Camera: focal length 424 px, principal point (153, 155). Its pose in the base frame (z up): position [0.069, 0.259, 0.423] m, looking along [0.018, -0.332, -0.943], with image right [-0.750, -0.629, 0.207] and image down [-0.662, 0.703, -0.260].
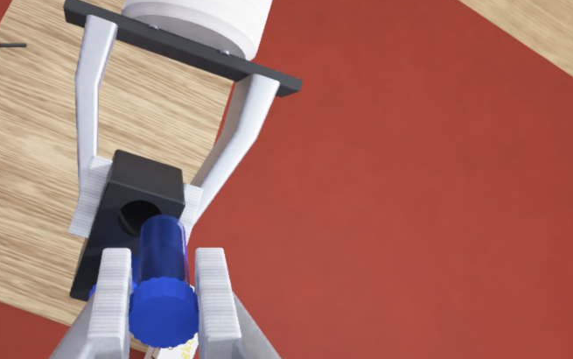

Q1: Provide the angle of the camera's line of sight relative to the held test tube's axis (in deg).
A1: 36

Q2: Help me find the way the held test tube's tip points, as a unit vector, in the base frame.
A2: [0.30, -0.62, -0.73]

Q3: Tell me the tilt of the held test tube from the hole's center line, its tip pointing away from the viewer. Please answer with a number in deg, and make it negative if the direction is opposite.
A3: 0

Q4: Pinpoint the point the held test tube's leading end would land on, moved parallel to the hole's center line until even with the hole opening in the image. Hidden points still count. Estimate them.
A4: (162, 219)

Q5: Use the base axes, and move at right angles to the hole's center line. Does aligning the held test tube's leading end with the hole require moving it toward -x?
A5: no

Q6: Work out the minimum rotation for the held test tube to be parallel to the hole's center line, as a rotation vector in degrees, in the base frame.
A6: [0, 0, 0]

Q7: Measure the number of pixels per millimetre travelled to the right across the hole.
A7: 2.4

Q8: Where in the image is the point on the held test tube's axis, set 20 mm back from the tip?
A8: (163, 265)

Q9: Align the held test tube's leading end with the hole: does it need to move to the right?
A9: no

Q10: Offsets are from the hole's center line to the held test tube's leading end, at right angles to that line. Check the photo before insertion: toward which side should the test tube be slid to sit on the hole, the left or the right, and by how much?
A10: The left, 9 mm

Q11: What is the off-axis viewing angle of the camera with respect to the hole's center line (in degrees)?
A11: 35

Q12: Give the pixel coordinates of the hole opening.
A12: (140, 219)

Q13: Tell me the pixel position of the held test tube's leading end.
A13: (162, 231)
